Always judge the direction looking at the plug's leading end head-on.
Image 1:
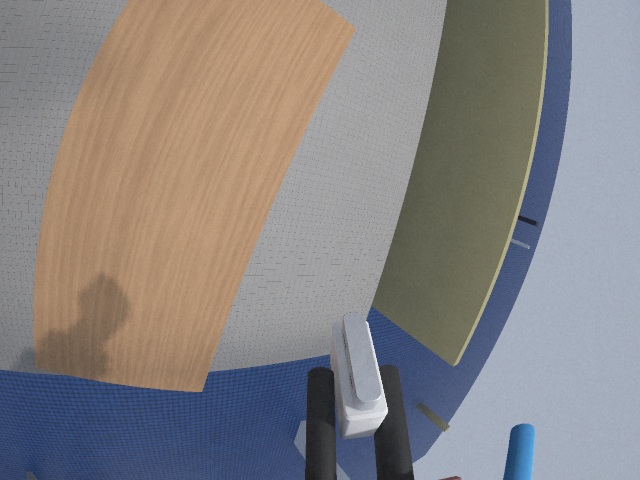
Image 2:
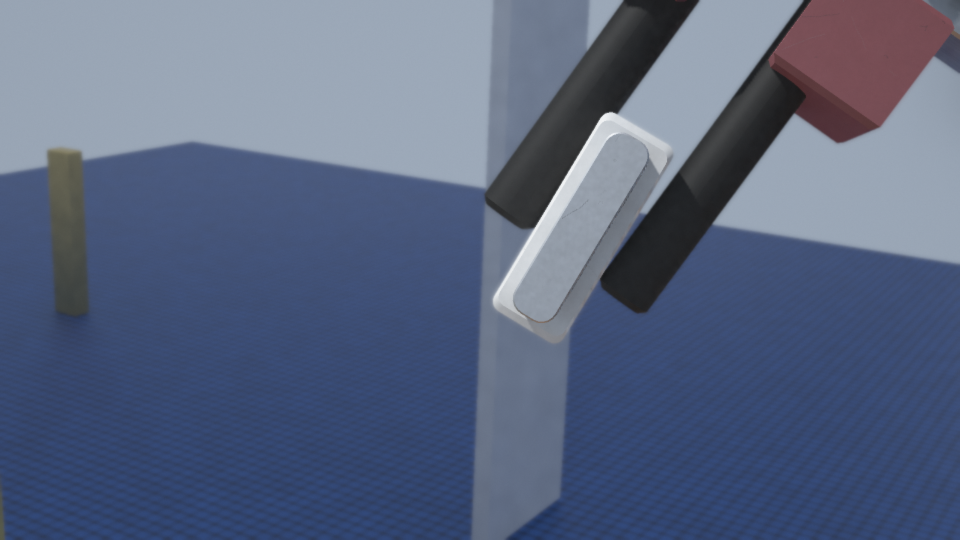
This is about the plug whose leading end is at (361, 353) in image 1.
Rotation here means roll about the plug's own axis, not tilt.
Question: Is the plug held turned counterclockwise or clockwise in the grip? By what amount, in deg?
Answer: 5° counterclockwise
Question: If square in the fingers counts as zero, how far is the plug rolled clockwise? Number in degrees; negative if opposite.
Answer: -5
